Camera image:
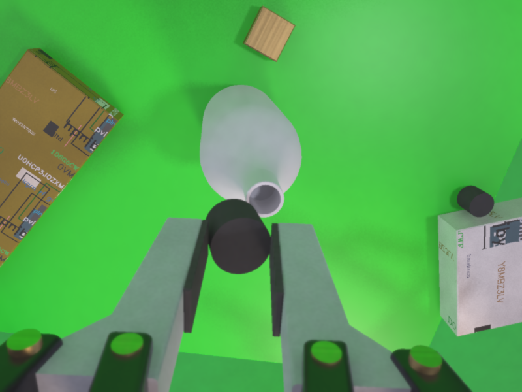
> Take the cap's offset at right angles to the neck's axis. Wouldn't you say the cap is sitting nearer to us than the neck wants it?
No
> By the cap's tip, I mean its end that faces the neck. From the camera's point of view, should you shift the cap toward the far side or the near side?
The near side
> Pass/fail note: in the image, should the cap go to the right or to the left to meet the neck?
To the right
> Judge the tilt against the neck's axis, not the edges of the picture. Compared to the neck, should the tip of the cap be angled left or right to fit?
Right.
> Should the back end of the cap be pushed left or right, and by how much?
Left, 7.0°
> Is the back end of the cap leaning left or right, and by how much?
Right, 7.0°
